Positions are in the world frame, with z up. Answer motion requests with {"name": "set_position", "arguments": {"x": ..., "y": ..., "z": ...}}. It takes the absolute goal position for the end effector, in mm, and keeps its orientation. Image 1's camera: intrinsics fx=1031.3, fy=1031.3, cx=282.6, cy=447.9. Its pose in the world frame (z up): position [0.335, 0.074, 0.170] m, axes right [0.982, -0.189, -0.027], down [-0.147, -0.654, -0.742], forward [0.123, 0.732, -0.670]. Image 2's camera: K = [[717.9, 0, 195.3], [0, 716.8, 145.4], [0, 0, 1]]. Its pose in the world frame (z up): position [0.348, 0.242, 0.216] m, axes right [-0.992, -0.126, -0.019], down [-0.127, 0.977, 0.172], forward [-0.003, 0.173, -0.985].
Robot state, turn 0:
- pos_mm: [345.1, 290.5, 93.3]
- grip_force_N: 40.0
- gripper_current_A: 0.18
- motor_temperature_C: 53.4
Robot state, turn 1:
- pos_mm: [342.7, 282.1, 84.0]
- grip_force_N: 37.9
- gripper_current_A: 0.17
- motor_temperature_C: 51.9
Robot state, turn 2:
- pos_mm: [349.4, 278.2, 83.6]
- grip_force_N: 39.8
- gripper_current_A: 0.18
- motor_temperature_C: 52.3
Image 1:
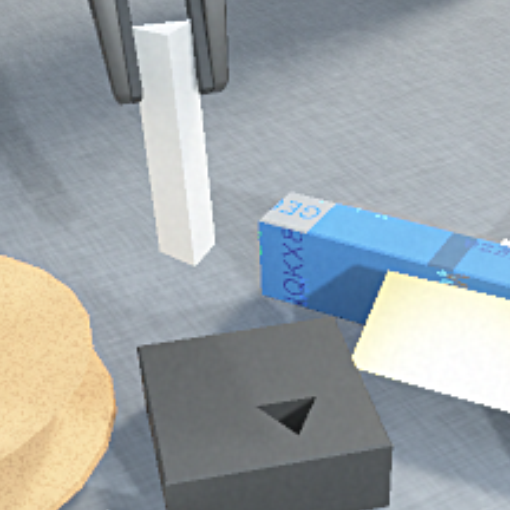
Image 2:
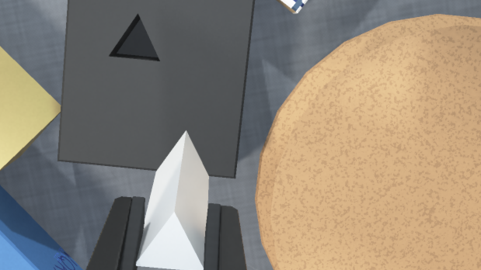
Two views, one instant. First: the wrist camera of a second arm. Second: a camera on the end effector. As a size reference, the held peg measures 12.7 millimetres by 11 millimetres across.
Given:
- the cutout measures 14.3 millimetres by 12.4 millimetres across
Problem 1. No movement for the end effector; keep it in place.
{"name": "set_position", "arguments": {"x": 349.4, "y": 278.2, "z": 83.6}}
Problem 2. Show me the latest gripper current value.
0.18 A
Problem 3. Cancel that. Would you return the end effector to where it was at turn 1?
{"name": "set_position", "arguments": {"x": 342.7, "y": 282.1, "z": 84.0}}
